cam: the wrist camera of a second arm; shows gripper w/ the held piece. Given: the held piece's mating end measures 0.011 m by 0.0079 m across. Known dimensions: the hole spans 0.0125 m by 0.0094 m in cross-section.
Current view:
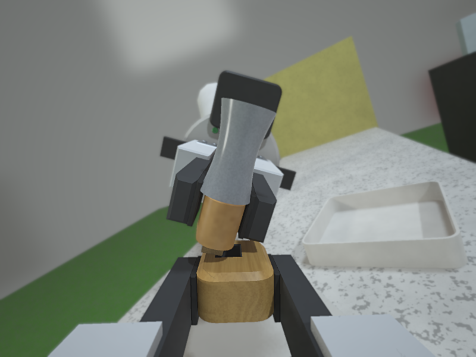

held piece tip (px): [211, 246]
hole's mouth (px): [228, 250]
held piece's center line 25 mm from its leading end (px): [227, 186]
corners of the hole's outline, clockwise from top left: [217, 244], [239, 244], [241, 256], [216, 257]
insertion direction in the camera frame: [0.01, 1.00, 0.09]
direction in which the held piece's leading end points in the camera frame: [-0.26, 0.94, 0.21]
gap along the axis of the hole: 3.1 mm
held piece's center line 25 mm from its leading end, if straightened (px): [209, 182]
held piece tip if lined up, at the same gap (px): [228, 242]
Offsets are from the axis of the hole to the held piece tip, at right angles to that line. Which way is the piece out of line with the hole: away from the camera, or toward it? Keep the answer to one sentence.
It is out of line toward the camera.
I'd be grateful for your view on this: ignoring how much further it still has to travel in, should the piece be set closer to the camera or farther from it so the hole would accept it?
farther
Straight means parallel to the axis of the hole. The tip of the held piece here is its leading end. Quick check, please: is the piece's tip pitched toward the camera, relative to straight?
No
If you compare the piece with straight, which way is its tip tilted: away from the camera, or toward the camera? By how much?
Away from the camera, 9 degrees
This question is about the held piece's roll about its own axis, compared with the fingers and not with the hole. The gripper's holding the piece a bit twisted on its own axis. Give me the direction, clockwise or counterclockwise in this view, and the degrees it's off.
Counterclockwise, 7°
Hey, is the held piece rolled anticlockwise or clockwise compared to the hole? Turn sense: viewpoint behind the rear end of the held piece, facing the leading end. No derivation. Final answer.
anticlockwise
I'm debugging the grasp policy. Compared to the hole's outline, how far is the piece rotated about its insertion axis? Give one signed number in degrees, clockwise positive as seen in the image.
-7°
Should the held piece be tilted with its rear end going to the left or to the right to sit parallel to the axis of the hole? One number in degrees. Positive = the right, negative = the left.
-15
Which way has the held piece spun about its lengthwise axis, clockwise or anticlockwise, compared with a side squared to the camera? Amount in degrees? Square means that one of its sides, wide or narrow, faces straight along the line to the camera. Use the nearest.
9° anticlockwise
